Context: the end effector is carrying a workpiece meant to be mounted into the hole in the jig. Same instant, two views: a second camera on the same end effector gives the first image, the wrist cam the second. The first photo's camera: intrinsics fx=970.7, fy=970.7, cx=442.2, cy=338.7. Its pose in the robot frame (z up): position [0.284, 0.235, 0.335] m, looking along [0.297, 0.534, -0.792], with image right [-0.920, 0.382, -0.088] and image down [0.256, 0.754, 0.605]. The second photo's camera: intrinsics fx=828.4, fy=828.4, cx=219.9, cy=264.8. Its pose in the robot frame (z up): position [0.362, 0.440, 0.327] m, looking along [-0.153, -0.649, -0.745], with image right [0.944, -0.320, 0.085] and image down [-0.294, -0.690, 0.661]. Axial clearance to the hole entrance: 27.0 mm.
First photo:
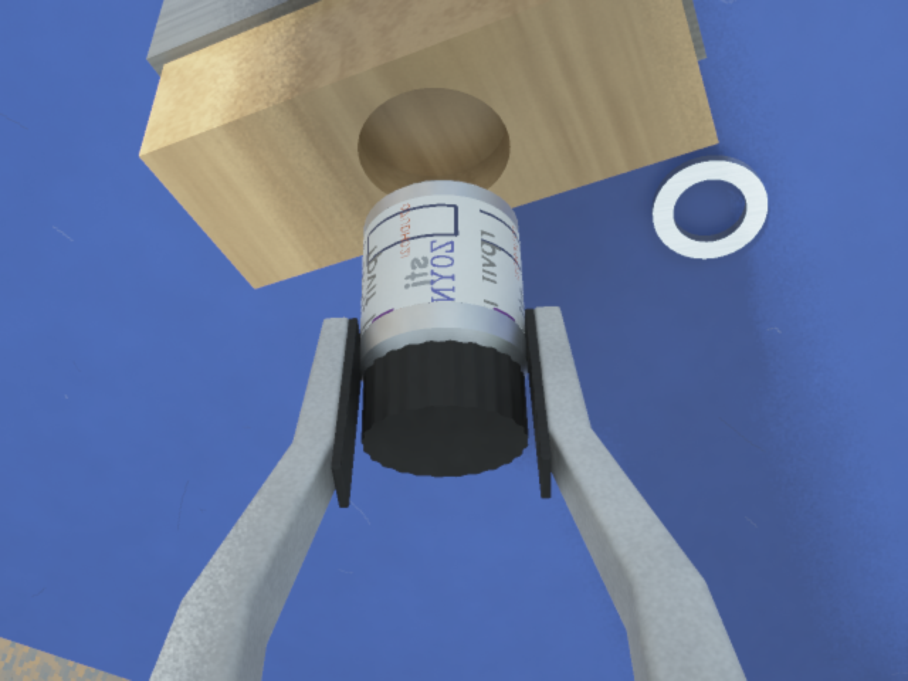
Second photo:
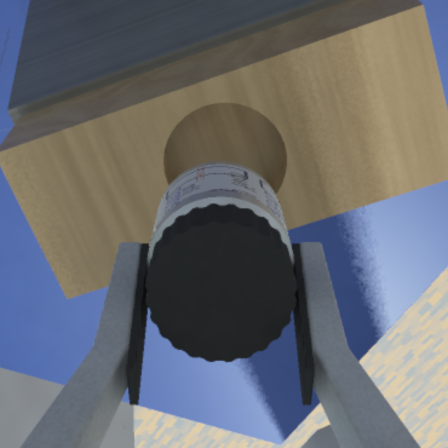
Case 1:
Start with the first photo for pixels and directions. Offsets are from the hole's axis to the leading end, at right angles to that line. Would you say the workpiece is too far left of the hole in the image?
No
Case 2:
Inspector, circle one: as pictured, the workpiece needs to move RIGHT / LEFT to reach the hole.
Left
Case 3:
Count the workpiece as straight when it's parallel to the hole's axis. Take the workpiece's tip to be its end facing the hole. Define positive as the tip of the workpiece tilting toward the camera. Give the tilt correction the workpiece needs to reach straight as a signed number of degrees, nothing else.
-7.5
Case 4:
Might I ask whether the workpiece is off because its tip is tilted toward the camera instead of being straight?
Yes
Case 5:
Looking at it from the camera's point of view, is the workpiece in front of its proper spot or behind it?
front
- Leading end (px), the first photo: (441, 223)
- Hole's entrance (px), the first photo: (434, 150)
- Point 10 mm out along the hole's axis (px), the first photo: (434, 182)
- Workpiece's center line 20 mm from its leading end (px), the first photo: (442, 309)
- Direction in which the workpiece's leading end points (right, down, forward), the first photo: [-0.01, -0.85, 0.52]
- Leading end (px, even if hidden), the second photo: (219, 220)
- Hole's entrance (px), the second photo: (225, 163)
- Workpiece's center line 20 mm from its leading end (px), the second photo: (220, 247)
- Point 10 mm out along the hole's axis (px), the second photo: (225, 176)
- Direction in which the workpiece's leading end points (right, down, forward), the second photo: [-0.01, -0.34, 0.94]
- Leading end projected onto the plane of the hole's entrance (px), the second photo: (219, 178)
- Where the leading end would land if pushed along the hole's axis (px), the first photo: (439, 134)
